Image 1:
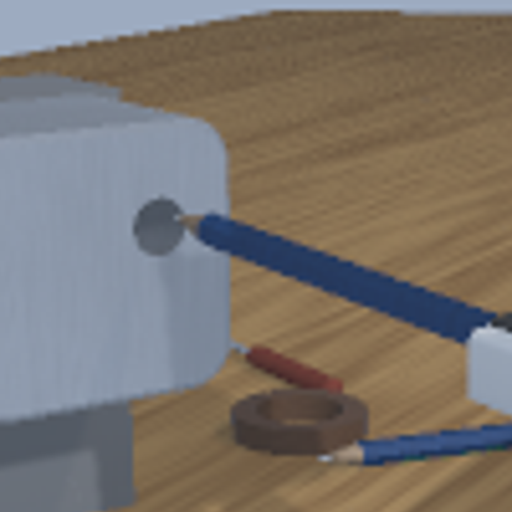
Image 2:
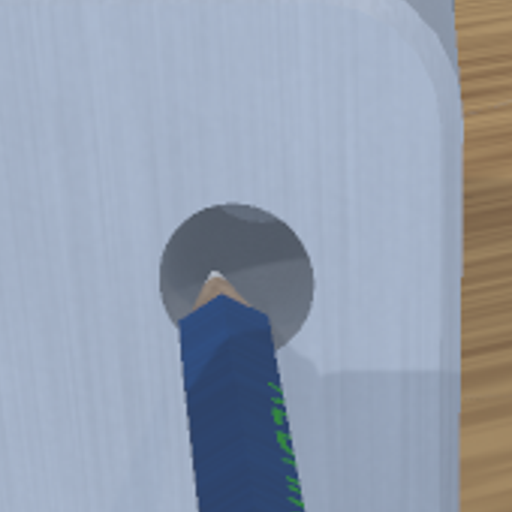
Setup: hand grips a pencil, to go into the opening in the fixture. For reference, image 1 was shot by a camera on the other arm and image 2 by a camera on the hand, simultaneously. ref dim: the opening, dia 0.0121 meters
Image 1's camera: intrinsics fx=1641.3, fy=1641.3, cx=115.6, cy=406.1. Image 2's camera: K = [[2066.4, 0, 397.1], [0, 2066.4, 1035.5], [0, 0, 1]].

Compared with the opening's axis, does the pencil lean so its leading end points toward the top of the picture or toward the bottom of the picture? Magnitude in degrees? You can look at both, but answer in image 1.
Up, 1°
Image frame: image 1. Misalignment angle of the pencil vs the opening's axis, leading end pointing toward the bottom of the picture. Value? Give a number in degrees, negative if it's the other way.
-1
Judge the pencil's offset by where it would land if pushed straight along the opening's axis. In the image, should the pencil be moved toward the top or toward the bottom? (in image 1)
Bottom
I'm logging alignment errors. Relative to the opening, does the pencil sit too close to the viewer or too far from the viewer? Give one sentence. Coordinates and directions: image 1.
It sits too close to the viewer.
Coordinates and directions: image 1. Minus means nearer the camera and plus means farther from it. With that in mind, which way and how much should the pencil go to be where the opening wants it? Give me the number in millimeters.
+2.3 mm
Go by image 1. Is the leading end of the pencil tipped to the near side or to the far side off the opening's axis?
Near side
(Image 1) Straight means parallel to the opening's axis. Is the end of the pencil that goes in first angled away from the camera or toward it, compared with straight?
toward
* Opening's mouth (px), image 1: (159, 227)
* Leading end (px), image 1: (176, 216)
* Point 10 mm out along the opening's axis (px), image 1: (182, 235)
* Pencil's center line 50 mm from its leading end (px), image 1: (341, 278)
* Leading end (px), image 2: (214, 275)
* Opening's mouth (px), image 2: (236, 283)
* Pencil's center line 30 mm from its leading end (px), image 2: (244, 476)
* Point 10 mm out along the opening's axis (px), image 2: (228, 331)
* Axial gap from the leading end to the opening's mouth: 8.9 mm
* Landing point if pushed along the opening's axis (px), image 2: (222, 234)
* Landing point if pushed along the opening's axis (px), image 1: (155, 209)
